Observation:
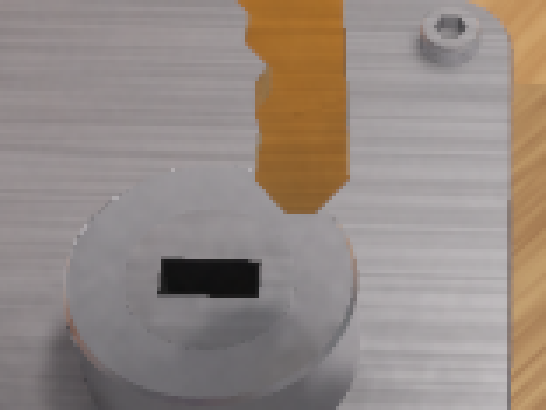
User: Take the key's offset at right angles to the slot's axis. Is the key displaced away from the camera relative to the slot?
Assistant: No

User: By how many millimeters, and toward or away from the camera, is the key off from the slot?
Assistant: 2 mm toward the camera.

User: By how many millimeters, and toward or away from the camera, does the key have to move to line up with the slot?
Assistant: 2 mm away from the camera.

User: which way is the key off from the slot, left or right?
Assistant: right
